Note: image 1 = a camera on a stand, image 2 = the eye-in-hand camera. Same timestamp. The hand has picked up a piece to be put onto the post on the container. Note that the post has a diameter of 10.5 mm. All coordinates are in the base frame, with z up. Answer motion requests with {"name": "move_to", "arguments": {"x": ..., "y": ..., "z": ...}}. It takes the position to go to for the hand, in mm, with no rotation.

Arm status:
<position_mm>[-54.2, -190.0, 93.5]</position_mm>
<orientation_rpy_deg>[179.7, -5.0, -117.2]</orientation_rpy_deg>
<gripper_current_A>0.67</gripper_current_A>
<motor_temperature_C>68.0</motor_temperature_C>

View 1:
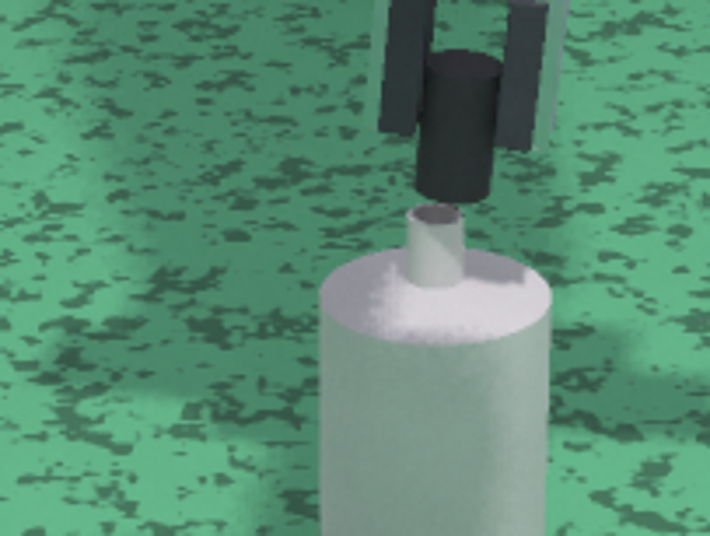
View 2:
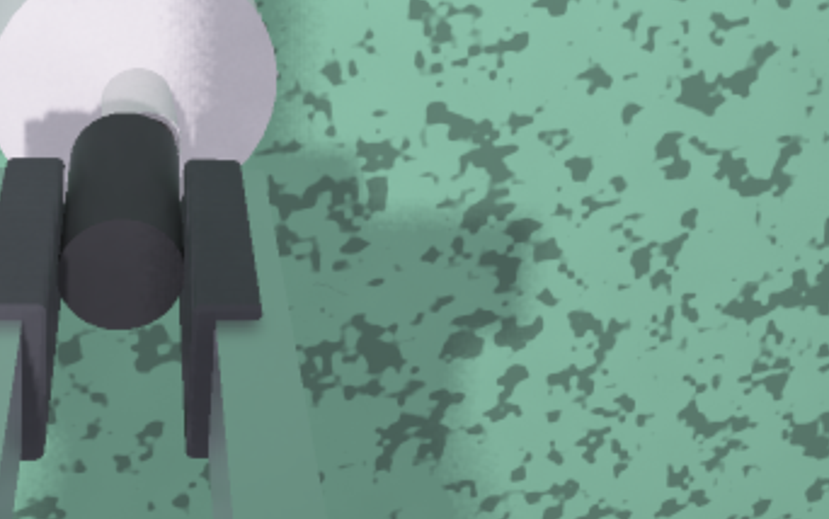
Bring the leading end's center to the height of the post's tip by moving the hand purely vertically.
{"name": "move_to", "arguments": {"x": -54.2, "y": -190.0, "z": 88.0}}
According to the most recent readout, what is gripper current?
0.67 A
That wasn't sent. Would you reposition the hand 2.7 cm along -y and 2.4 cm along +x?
{"name": "move_to", "arguments": {"x": -30.2, "y": -217.0, "z": 93.5}}
